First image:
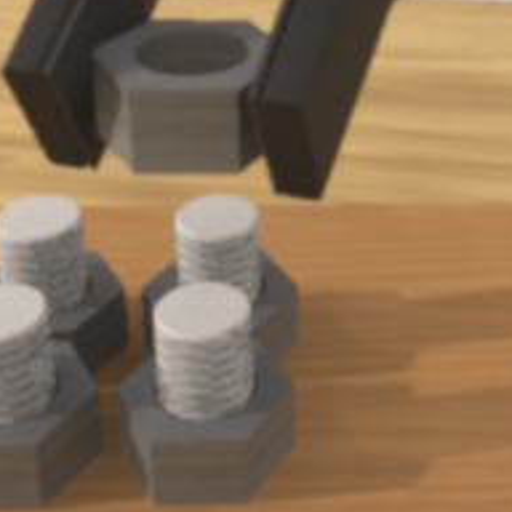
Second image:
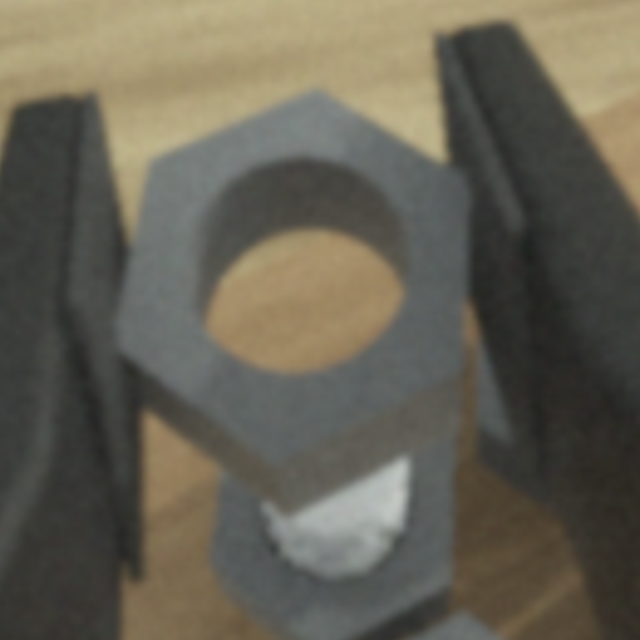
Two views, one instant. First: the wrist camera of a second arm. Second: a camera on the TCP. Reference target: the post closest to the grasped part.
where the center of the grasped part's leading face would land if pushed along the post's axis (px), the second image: (327, 451)
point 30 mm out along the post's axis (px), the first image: (193, 84)

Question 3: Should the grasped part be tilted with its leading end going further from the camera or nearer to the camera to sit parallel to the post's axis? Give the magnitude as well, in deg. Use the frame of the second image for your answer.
0 deg
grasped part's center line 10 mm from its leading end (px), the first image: (192, 53)
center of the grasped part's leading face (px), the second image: (308, 327)
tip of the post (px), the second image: (327, 449)
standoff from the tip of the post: 23.7 mm
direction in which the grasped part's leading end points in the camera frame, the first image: [-0.04, 0.92, 0.39]
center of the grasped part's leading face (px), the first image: (196, 134)
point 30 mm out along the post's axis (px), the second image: (301, 284)
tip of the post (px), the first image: (202, 307)
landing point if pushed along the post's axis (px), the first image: (203, 307)
